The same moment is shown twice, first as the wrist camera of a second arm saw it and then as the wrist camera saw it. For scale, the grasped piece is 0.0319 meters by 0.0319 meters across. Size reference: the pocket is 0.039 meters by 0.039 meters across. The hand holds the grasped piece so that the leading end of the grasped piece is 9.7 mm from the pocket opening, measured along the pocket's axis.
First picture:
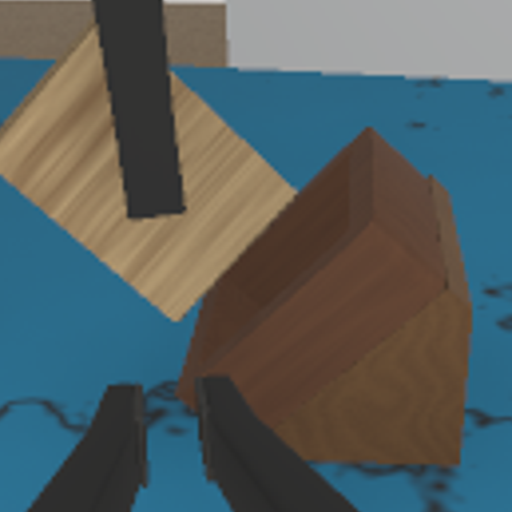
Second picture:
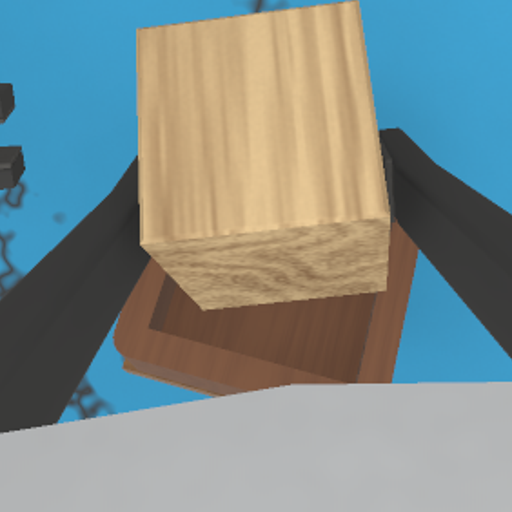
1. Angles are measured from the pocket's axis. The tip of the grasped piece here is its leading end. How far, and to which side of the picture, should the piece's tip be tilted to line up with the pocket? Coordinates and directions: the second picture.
5° to the left

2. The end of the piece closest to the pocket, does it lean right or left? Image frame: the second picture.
It leans right.

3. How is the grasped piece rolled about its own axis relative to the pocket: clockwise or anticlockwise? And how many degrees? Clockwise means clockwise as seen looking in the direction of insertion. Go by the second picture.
Anticlockwise, 20 deg

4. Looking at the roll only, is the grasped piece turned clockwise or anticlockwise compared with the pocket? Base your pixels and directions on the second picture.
Anticlockwise

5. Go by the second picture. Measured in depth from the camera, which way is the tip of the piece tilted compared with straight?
Away from the camera

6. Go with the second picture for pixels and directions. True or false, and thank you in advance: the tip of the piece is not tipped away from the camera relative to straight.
False

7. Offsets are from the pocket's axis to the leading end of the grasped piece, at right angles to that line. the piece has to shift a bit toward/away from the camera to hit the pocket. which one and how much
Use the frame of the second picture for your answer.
toward, 4.7 mm

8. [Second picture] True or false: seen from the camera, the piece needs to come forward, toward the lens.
True

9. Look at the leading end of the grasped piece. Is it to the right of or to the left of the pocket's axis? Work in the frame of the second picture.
Right
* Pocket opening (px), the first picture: (276, 255)
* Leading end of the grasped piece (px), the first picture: (222, 240)
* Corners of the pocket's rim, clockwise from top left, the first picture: (222, 274), (350, 151), (348, 231), (196, 368)
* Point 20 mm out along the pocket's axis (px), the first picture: (199, 188)
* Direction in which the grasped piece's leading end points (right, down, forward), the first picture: [0.73, 0.61, 0.32]
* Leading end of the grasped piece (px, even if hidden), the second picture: (286, 213)
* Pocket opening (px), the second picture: (278, 254)
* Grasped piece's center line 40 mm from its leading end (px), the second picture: (258, 128)
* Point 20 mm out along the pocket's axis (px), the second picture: (276, 220)
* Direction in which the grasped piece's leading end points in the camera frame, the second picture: [0.11, 0.40, 0.91]
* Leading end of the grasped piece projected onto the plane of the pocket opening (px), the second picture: (286, 230)
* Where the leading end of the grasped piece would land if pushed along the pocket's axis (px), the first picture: (258, 271)
